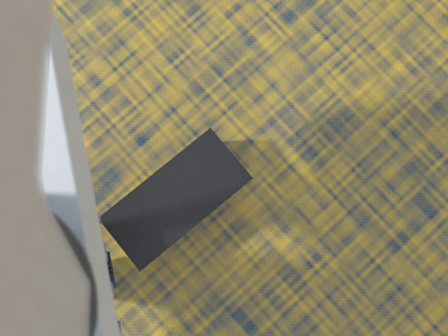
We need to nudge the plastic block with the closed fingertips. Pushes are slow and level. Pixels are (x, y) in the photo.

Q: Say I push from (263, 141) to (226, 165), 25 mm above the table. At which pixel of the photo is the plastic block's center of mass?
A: (175, 201)

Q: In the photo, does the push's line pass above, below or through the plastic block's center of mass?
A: Through it

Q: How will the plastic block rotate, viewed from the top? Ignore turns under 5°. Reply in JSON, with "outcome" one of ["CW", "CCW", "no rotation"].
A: {"outcome": "no rotation"}
